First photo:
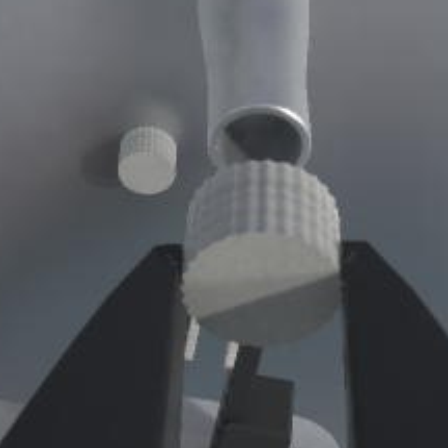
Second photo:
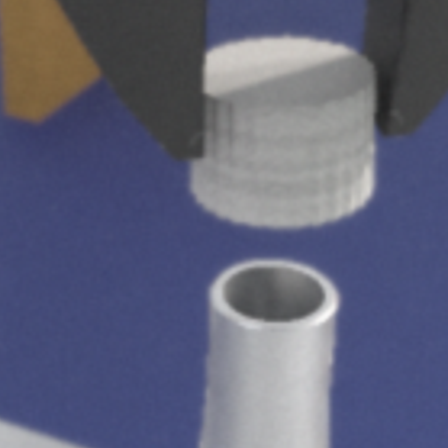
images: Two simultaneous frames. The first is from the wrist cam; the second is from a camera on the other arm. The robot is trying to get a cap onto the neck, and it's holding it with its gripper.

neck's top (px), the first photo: (259, 147)
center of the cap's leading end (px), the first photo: (263, 219)
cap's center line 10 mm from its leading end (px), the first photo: (262, 270)
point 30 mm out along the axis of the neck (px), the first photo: (266, 298)
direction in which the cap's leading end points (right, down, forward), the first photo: [-0.02, -0.67, 0.75]
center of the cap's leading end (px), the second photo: (281, 185)
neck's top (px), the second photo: (273, 292)
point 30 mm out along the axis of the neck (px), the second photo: (287, 64)
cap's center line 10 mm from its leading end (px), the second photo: (281, 104)
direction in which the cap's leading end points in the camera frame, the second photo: [0.01, 0.87, 0.49]
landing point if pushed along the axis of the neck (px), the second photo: (275, 294)
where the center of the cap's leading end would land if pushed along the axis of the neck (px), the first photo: (260, 149)
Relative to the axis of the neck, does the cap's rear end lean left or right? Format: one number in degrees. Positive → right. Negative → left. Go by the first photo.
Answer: -2
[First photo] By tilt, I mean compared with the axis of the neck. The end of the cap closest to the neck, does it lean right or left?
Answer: It leans right.
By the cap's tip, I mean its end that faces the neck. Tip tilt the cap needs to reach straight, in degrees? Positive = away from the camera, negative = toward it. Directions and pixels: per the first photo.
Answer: -3°
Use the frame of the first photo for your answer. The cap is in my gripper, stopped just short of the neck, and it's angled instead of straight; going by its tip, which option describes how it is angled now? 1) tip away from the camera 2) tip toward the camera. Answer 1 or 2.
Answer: 1
